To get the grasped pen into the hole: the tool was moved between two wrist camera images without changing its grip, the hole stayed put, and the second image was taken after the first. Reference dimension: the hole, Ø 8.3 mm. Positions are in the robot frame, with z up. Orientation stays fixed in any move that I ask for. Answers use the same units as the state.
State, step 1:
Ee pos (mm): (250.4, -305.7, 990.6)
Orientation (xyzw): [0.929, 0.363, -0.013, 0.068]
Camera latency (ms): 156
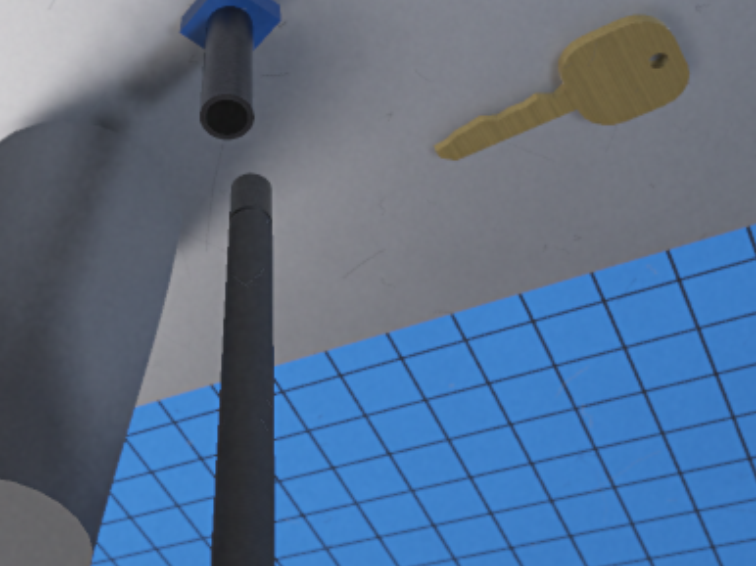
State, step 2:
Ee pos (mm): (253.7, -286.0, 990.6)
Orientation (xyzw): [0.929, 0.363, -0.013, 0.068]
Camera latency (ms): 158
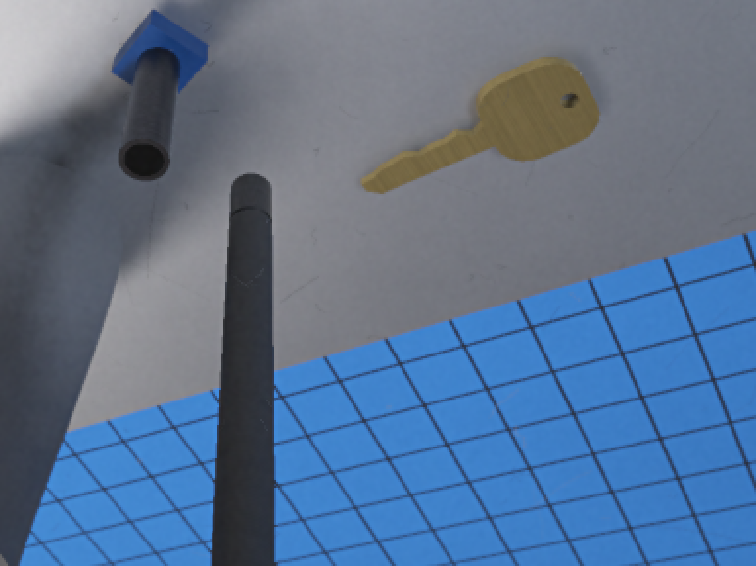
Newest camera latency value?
158 ms
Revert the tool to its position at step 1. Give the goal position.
(250.4, -305.7, 990.6)
